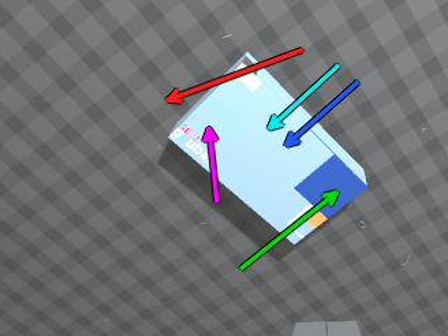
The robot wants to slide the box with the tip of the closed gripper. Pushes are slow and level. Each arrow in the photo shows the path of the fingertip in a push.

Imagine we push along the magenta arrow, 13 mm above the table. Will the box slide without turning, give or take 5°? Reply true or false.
false
